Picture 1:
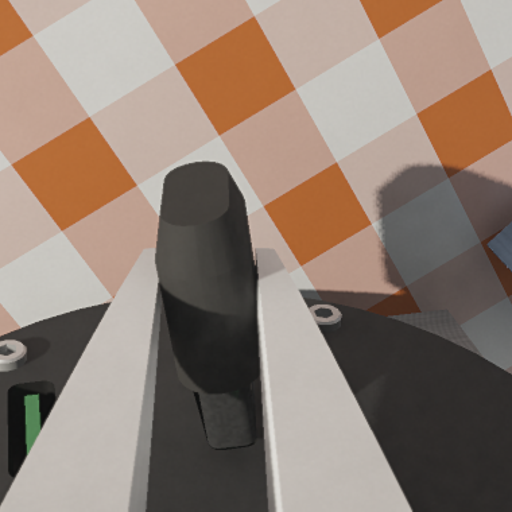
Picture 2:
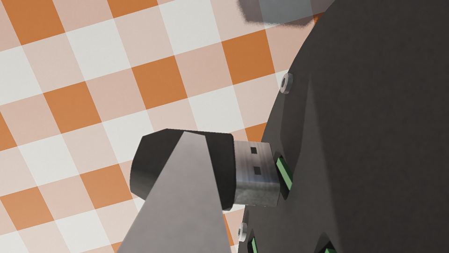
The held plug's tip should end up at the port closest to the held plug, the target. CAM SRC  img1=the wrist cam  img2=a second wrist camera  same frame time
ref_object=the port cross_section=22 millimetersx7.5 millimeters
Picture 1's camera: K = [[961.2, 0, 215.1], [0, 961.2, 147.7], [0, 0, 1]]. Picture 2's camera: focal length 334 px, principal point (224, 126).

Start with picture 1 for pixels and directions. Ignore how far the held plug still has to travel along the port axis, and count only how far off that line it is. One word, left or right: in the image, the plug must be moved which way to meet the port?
left
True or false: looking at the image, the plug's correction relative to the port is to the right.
False
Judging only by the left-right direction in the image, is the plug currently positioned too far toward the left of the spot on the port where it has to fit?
No
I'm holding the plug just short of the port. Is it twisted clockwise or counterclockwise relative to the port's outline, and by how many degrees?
Clockwise, 11.5 degrees.
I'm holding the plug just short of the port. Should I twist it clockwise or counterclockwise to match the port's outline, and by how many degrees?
Counterclockwise, 11.5 degrees.
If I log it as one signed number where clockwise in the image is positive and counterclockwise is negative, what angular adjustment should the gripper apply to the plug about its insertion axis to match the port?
-11.5°
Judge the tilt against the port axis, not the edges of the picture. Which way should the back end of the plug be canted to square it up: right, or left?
It should be canted right.
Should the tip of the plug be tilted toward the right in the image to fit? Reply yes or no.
no
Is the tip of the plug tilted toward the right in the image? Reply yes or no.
yes
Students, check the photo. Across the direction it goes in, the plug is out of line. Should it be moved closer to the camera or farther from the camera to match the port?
Farther
